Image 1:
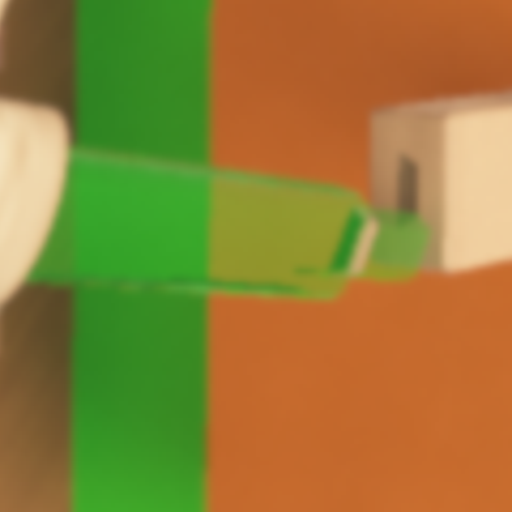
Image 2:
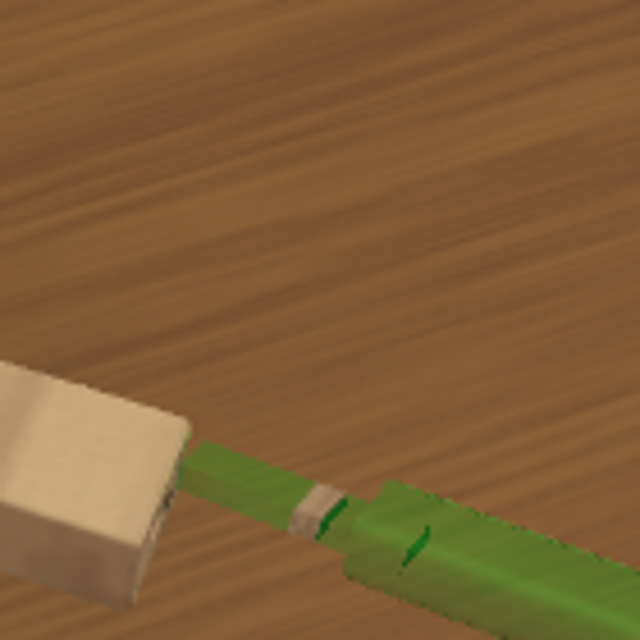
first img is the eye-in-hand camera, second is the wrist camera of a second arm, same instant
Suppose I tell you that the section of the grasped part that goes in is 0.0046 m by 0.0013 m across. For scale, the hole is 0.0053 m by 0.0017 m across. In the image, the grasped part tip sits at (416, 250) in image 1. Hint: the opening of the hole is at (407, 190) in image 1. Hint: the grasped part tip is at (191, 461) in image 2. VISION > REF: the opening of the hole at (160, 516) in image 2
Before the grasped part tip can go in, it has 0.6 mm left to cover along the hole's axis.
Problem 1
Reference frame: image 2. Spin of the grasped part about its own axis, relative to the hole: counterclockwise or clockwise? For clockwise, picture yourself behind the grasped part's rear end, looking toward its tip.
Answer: clockwise
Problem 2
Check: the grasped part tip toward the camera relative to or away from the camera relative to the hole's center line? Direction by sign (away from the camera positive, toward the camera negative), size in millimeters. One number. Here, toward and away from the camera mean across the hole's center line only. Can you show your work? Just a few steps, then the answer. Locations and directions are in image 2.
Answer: Image 2: tip at (191, 461), hole at (160, 516)
Image 1: tip at (416, 250), hole at (407, 190)
Let g be the gap along the axis, d the offset away from image 2's camera, and s the offset downward in image 2
s ≈ -3.7 mm
In image 2 it looks 0.7 mm out along the axis: 0.99 g + 0.11 d = 0.7
In image 1 it looks 0.1 mm out along the axis: 0.6 g + 0.71 d + 0.36 s = 0.1
Solving: g = 0.5 mm, d = 1.6 mm
Final answer: 1.6
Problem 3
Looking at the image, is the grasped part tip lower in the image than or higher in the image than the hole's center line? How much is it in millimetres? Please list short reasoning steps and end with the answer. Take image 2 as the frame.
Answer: Tip at (191, 461), hole at (160, 516)
Gap along the axis ≈ 0.6 mm
Pushed straight in, it lands at (182, 458)
Its miss has a component of 62.4 px up in the image
Scale that way ≈ 16.68 px/mm
Offset = 62.4 / 16.68 = 3.7 mm
Final answer: higher, 3.7 mm
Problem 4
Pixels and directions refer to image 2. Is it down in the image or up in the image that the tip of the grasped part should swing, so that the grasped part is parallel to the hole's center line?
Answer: down
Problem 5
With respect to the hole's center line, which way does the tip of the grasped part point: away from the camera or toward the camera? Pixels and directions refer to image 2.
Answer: away
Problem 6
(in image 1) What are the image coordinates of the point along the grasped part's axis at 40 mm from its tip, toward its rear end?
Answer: (53, 213)
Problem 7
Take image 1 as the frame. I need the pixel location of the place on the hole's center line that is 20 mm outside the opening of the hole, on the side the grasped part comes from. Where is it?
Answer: (209, 224)
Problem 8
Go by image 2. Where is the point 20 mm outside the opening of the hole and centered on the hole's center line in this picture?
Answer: (491, 623)
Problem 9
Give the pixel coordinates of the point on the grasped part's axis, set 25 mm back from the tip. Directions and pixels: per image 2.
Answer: (590, 613)
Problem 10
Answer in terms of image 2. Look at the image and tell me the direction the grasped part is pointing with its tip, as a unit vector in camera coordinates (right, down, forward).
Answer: [-0.83, -0.31, 0.46]
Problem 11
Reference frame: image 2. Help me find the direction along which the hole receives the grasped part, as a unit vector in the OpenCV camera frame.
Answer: [-0.92, -0.29, 0.26]
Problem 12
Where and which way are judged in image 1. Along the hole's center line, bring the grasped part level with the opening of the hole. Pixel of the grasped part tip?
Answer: (421, 249)
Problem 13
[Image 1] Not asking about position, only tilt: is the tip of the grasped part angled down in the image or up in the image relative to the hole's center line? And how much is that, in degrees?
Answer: down, 8°
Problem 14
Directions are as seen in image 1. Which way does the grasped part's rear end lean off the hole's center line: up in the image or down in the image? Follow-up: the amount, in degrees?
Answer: up, 8°
